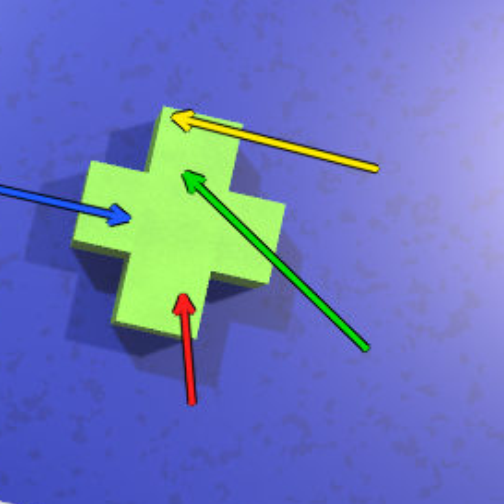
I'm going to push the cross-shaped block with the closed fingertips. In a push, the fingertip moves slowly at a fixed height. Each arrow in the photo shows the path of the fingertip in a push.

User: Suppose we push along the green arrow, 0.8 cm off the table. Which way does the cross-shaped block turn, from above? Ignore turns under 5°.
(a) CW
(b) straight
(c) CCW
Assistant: c
